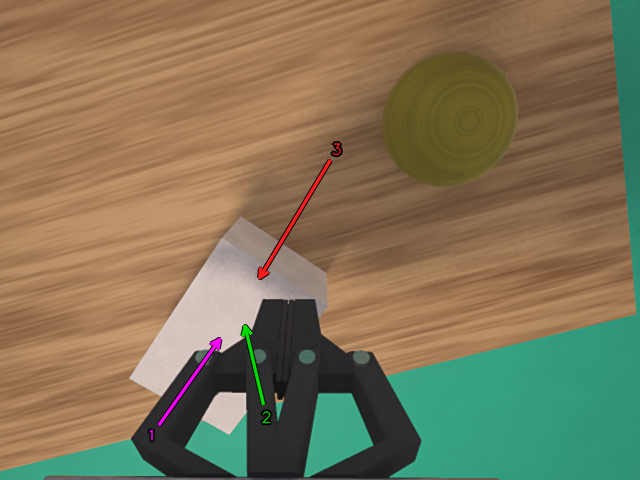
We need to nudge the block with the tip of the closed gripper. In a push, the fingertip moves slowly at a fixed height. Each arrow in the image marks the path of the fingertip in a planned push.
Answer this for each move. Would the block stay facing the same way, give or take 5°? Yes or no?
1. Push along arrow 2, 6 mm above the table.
No
